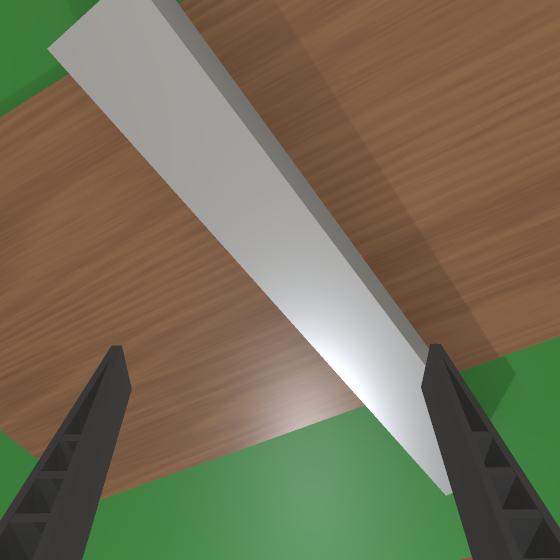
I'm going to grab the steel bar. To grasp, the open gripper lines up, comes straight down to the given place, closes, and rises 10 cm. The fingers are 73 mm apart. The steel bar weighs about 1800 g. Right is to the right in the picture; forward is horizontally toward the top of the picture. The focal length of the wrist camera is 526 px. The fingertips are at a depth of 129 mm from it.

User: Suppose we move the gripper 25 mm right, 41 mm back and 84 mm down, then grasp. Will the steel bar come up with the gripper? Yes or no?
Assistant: No

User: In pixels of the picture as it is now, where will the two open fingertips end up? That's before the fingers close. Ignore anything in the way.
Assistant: [249, 296] and [423, 295]

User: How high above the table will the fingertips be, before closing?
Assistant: 11 mm

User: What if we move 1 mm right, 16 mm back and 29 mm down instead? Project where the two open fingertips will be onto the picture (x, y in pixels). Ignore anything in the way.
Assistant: [159, 339] and [397, 338]

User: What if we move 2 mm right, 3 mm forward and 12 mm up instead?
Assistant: [121, 394] and [448, 392]
